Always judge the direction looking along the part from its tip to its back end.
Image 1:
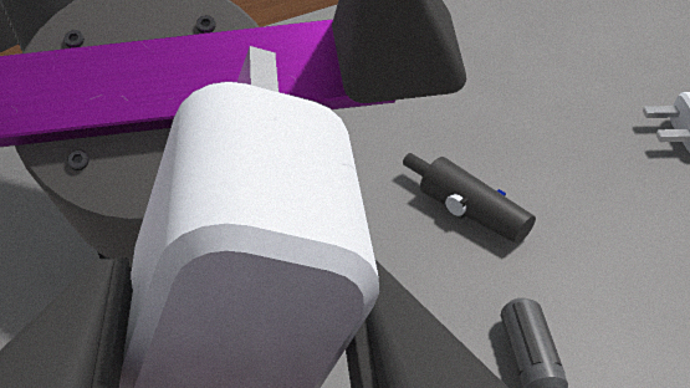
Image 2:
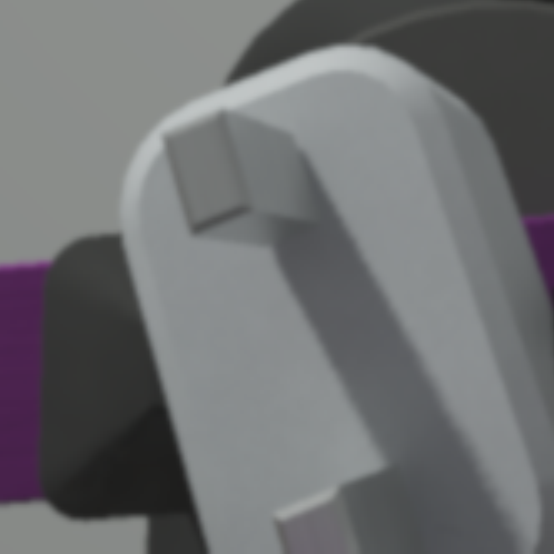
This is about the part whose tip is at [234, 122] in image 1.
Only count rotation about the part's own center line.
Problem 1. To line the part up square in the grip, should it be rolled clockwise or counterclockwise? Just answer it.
clockwise
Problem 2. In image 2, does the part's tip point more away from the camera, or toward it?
toward
